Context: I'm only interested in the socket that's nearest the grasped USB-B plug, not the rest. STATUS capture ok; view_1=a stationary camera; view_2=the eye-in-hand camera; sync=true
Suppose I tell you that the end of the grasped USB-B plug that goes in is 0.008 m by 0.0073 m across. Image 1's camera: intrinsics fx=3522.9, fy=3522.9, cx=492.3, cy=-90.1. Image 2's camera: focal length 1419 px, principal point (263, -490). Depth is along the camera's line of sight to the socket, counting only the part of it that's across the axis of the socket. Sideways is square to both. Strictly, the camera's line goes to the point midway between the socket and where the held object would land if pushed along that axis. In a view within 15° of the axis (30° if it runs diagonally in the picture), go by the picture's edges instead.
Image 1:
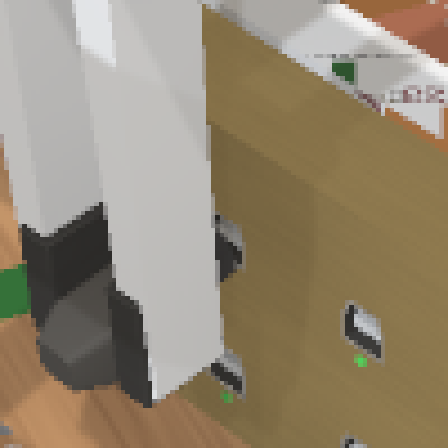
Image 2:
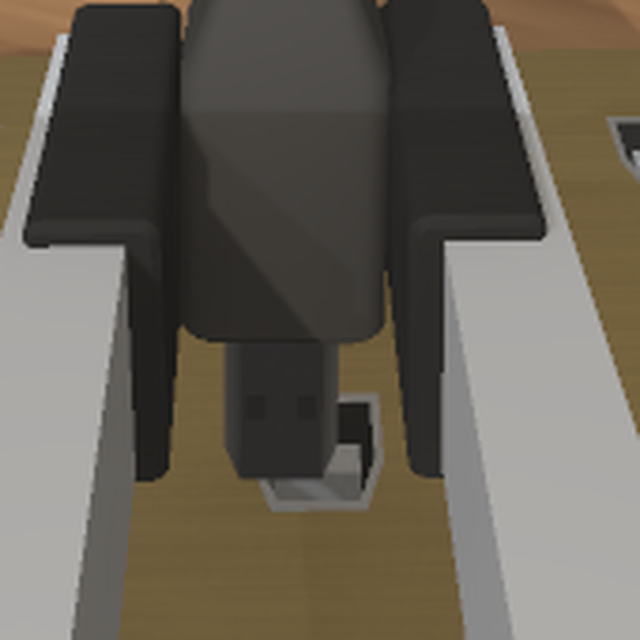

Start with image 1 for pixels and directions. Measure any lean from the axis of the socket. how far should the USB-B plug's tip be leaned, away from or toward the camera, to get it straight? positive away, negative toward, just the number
+9°
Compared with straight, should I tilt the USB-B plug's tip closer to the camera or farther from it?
Farther from the camera.
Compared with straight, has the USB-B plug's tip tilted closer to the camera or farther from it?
Closer to the camera.
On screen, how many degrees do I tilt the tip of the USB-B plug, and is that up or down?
6°, down
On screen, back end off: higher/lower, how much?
Lower, 6°
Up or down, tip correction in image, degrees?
Down 6°
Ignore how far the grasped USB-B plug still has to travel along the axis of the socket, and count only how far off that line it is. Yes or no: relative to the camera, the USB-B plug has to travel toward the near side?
No
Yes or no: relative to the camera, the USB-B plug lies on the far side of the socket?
No
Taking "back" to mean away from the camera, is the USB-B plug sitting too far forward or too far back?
too far forward
